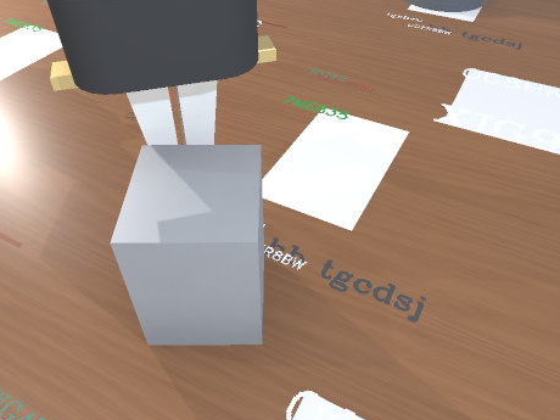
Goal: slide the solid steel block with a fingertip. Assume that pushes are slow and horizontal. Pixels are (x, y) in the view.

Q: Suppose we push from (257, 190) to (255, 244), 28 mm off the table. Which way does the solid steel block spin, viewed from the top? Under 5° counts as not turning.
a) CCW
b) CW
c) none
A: b

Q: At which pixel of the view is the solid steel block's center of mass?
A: (203, 246)

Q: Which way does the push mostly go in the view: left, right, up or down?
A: down
